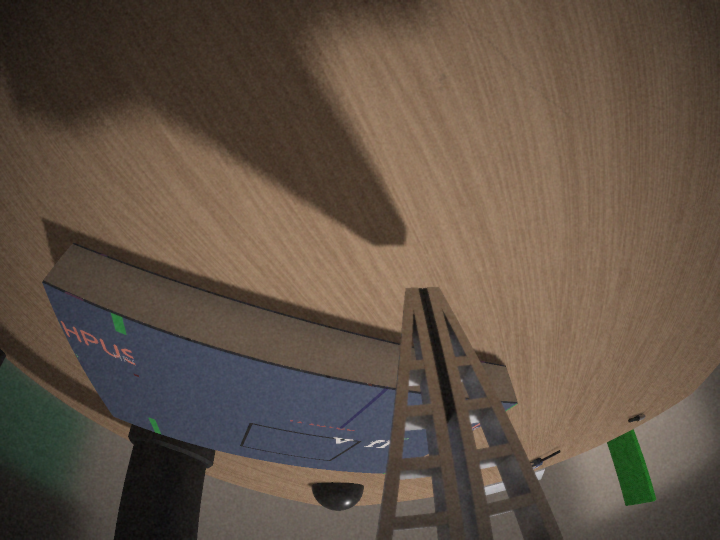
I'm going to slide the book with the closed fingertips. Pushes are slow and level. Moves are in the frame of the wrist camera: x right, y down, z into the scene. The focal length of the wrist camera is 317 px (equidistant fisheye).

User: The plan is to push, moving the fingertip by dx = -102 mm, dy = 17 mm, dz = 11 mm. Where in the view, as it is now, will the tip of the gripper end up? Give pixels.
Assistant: [145, 331]

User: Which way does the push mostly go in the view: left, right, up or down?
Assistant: left

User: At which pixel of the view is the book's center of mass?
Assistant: [271, 412]

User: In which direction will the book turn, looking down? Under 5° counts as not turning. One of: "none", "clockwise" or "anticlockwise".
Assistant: anticlockwise
